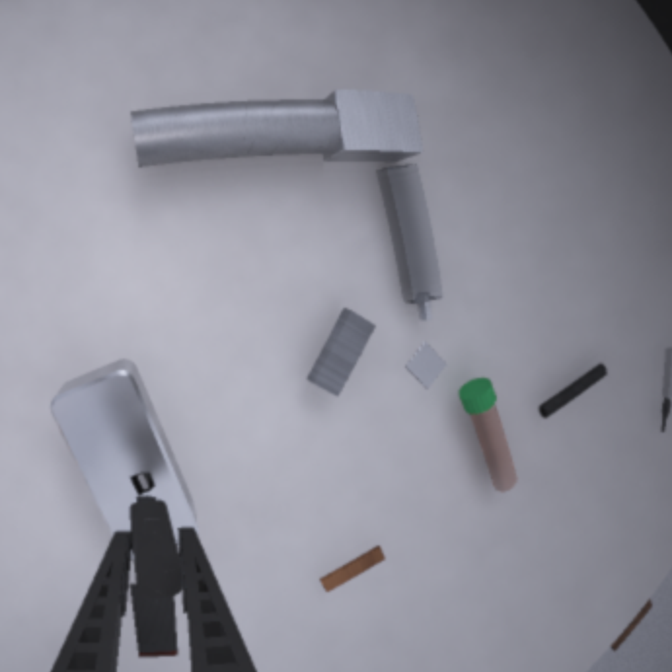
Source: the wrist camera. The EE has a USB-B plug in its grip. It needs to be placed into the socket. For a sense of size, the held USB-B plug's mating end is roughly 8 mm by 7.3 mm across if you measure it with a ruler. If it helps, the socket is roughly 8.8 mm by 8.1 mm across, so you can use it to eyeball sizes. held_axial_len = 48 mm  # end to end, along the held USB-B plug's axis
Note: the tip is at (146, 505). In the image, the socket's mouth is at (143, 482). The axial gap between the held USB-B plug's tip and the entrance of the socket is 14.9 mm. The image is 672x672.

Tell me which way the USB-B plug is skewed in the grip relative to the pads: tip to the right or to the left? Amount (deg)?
5° left
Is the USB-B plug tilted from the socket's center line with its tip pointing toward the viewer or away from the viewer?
Away
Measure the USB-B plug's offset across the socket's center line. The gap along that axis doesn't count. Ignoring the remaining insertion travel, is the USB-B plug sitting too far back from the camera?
Yes.
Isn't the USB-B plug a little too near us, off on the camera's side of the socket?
No
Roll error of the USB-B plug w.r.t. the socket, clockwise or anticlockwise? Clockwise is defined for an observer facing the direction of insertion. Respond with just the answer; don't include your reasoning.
Clockwise
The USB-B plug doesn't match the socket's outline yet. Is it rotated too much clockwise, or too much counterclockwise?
It's rotated too much clockwise.
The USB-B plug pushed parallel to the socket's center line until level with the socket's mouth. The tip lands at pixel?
(147, 487)
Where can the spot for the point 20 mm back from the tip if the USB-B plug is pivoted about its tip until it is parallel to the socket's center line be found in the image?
(146, 533)
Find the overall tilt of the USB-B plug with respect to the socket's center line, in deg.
5
